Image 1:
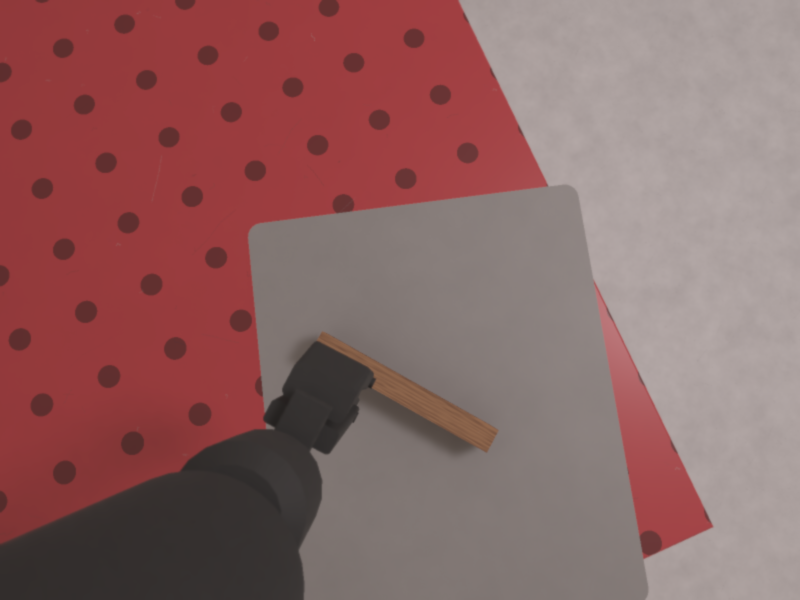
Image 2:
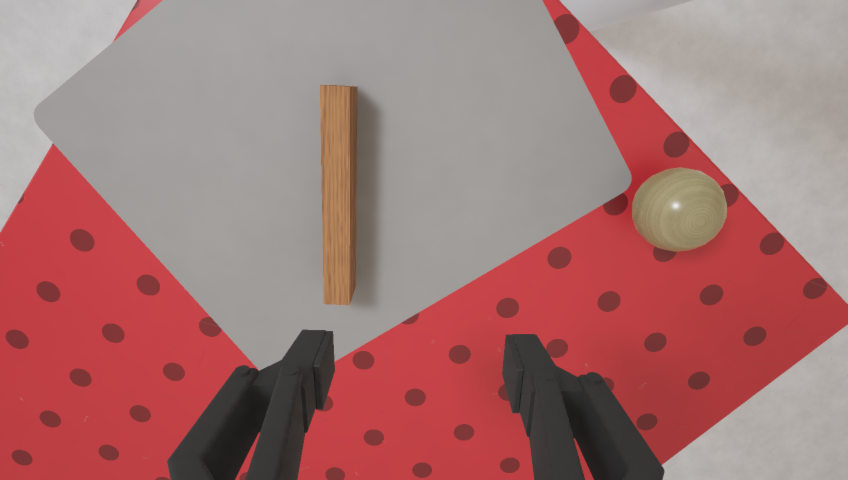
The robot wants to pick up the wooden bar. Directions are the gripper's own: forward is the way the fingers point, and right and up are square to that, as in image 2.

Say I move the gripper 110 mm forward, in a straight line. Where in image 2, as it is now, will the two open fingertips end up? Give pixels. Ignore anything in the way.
(367, 250) and (474, 252)

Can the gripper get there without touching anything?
Yes

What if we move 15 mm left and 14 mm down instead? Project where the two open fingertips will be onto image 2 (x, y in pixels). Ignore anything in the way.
(297, 380) and (462, 383)

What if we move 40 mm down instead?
(338, 434) and (496, 437)
